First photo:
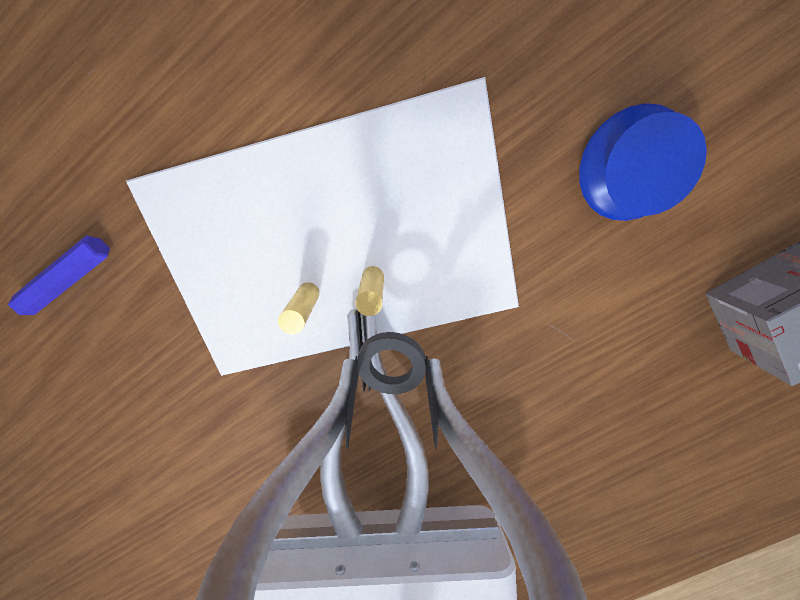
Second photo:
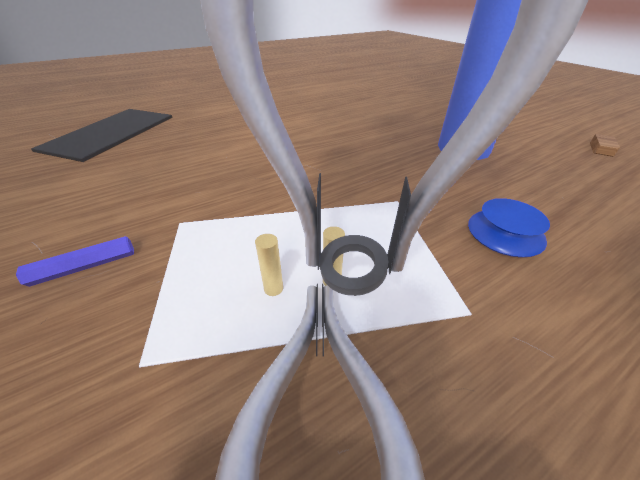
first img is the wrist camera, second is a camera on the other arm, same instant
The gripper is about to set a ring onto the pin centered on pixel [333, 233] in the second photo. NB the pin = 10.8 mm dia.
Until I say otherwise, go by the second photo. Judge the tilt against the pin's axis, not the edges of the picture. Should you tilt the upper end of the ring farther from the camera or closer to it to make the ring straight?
farther
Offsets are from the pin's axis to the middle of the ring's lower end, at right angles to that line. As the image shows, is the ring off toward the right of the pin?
Yes
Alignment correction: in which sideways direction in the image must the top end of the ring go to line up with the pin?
Right
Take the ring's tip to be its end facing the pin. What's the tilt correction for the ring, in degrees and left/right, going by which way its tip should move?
5.7° left
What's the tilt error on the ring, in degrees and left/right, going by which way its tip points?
5.7° right
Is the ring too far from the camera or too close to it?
Too close to the camera, by 24.2 mm.
